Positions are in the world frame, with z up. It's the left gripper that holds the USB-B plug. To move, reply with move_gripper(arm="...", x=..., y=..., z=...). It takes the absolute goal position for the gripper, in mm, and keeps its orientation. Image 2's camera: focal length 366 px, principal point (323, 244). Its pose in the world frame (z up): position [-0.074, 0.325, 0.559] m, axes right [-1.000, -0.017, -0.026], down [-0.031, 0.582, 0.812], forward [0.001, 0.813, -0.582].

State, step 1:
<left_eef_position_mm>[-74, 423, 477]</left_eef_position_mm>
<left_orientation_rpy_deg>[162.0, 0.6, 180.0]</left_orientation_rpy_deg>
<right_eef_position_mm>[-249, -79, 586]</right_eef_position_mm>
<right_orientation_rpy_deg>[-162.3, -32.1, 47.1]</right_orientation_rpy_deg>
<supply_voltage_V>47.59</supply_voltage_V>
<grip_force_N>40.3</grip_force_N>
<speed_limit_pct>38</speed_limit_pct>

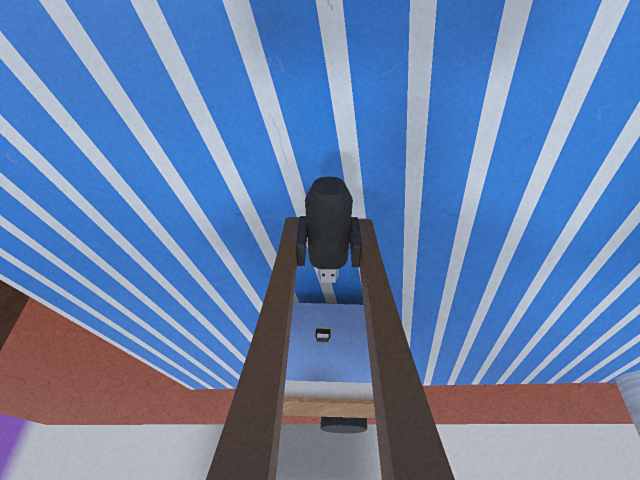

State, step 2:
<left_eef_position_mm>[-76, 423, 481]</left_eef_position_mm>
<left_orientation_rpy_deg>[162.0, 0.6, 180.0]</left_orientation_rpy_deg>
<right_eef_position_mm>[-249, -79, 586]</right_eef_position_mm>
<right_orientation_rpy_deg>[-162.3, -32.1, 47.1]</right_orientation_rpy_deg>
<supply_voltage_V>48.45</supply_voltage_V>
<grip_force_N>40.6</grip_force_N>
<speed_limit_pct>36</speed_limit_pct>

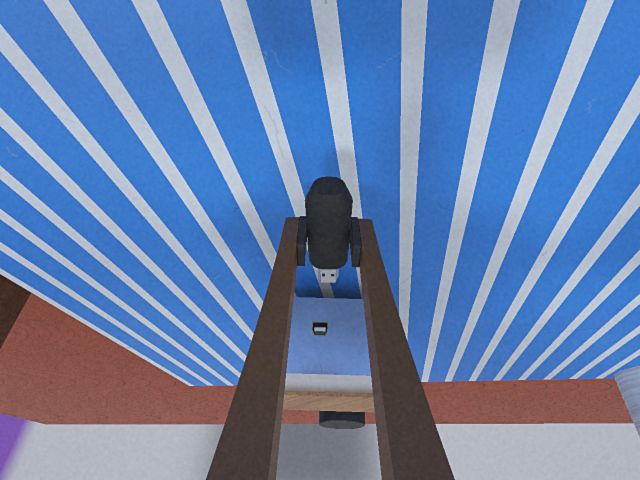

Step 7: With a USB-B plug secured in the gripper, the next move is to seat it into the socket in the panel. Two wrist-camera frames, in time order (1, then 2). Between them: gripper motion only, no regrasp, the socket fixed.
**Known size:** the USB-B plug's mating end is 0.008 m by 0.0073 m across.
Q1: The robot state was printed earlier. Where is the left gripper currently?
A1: [-76, 423, 481]
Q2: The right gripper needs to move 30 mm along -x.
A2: move_gripper(arm="right", x=-279, y=-79, z=586)
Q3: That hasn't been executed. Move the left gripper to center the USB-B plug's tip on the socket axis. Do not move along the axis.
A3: move_gripper(arm="left", x=-73, y=423, z=473)
